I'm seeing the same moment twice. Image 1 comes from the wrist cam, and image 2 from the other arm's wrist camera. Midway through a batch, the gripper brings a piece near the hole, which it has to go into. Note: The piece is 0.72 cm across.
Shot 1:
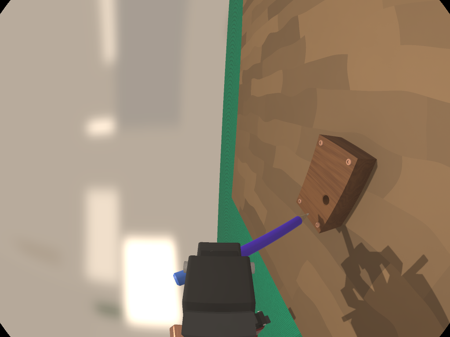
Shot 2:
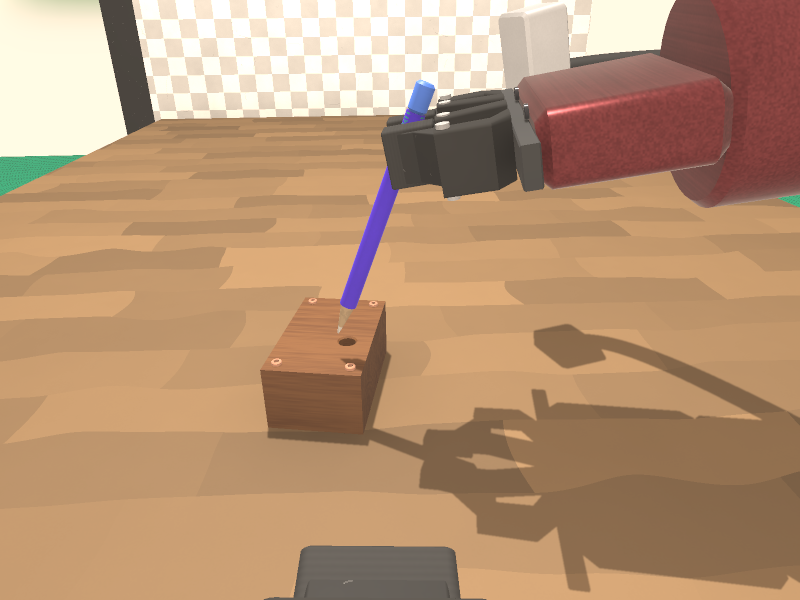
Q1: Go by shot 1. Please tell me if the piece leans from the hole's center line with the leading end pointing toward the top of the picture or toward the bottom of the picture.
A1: up
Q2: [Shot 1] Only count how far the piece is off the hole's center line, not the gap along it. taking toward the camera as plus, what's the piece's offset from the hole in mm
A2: -10 mm
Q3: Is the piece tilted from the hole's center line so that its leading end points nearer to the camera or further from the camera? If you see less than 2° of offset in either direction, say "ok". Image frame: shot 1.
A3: further
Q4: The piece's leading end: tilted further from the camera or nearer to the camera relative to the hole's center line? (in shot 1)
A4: further
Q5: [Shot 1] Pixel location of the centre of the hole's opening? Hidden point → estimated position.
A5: (325, 200)
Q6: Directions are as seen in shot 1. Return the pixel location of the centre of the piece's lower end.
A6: (308, 213)
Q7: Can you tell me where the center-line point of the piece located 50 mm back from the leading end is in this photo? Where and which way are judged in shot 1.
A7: (264, 240)
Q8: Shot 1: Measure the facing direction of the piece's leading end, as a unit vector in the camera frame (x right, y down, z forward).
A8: [0.85, -0.17, 0.50]
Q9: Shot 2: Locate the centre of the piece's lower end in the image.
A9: (338, 332)
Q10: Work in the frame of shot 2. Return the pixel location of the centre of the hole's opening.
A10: (347, 341)
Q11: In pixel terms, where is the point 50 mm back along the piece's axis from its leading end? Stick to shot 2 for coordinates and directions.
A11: (374, 229)
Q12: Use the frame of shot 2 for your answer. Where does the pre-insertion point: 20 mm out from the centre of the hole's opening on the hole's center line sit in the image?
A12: (345, 302)
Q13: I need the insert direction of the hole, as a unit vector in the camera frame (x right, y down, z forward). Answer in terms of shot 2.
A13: [0.01, 0.90, 0.44]
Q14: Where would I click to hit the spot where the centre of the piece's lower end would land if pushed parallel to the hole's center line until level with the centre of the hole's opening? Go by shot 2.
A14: (339, 355)
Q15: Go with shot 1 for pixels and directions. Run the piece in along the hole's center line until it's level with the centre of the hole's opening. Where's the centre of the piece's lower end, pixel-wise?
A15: (318, 211)
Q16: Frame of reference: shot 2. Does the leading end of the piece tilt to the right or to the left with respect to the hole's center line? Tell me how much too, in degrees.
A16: left, 20°
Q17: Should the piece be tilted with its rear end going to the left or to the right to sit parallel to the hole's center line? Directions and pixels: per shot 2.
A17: left
